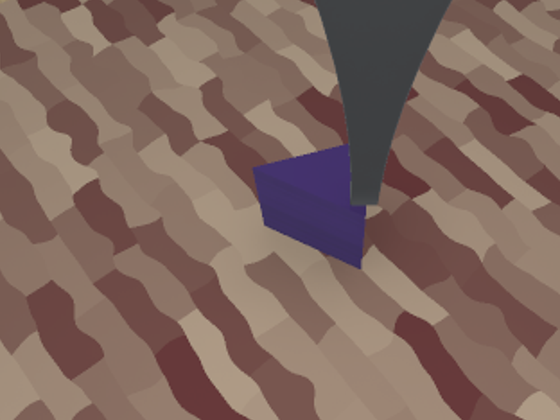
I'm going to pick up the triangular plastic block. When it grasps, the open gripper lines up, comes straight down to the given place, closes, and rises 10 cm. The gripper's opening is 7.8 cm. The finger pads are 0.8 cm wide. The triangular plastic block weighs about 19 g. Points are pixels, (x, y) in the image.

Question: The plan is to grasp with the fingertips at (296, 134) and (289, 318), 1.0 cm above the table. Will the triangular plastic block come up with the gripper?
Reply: Yes.
